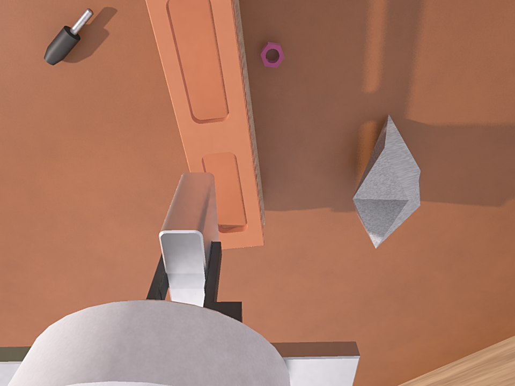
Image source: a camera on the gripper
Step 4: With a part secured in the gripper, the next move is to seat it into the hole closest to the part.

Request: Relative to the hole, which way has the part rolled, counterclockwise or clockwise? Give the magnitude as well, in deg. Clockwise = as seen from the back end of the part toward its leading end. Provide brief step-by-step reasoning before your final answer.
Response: Across its leading end, its midline runs from [188, 216] to [216, 216]
Matched to the hole, that would run from [188, 217] to [215, 214]
So it's rolled about 6° clockwise
So: Clockwise, 6°

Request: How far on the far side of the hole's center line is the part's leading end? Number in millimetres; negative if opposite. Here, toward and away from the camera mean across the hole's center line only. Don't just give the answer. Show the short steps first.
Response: Leading end at [202, 216], hole at [226, 195]
Gap along the axis ≈ 18.9 mm
Pushed straight in, it lands at [205, 197]
Its miss has a component of 4.0 px farther from the camera
Scale that way ≈ 1.33 px/mm
Offset = 4.0 / 1.33 = 3.0 mm
So: 3.0

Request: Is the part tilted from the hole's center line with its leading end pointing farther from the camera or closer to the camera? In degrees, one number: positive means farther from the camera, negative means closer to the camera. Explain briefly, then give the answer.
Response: Leading end at [202, 216]
50 mm back along its center line: [188, 280]
If it were straight, that would be at [189, 285]
The difference has a component of 4.7 px closer to the camera
At about 1.51 px/mm, that's 4.7 / 1.51 = 3.1 mm
Its back end leans asin(3.1 / 50) = 4° that way, so its leading end points farther from the camera
So: 4

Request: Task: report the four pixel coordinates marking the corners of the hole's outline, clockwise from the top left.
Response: [200, 155], [235, 151], [248, 230], [218, 233]

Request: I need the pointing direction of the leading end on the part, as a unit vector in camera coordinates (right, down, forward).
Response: [-0.02, -0.51, 0.86]

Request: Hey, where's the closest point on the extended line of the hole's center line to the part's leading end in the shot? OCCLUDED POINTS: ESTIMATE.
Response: [224, 214]

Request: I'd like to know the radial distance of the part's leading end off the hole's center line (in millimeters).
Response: 12.8 mm
